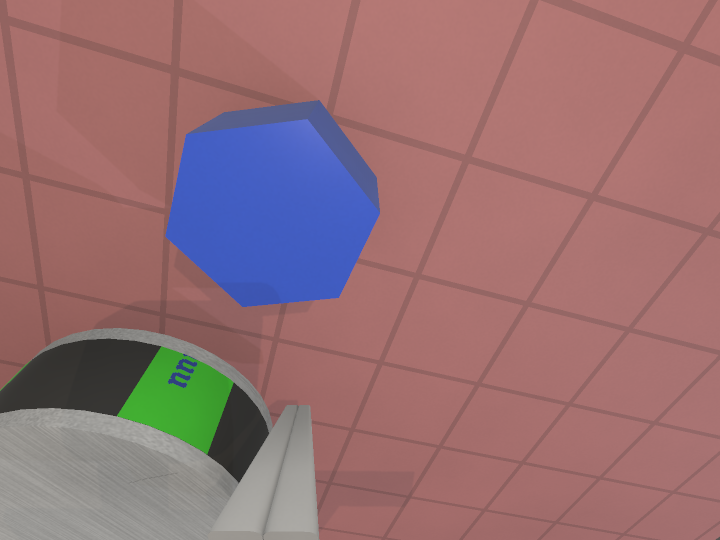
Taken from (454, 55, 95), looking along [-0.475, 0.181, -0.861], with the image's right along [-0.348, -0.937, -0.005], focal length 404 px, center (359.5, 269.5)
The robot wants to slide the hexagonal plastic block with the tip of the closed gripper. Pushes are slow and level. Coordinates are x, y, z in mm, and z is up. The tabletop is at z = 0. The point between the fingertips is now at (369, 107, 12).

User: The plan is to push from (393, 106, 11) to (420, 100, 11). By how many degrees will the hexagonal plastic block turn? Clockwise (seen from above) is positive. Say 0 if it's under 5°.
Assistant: 15
